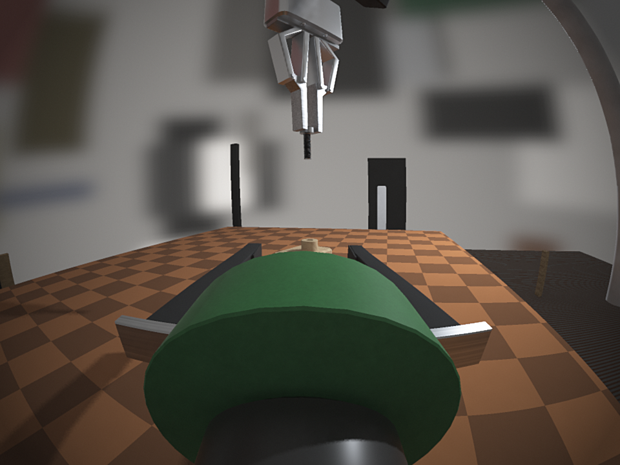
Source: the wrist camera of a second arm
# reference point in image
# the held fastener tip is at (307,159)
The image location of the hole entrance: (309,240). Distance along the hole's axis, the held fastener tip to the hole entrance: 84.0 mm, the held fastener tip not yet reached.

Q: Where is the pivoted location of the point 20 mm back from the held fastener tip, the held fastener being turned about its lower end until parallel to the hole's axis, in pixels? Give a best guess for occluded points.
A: (307,140)
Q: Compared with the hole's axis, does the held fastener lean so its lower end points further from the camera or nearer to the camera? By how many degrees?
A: Can't tell exactly from this view: probably between 14.0 deg nearer and 18.0 deg further. A closer look or another angle would help.
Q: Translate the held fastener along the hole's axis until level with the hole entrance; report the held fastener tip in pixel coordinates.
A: (309,239)
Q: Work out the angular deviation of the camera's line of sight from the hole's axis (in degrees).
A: 79.7 deg
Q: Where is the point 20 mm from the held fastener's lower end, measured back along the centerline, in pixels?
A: (307,140)
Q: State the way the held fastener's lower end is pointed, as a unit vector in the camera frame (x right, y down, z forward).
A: [0.02, 0.99, 0.16]
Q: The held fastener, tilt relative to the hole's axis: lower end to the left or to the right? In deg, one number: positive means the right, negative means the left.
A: 0.1
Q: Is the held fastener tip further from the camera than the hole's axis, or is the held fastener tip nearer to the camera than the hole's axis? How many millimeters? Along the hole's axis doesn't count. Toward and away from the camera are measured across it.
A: Can't tell exactly from this view: somewhere between 15.0 mm nearer and 9.0 mm further. I'd look again from closer, or from another side.
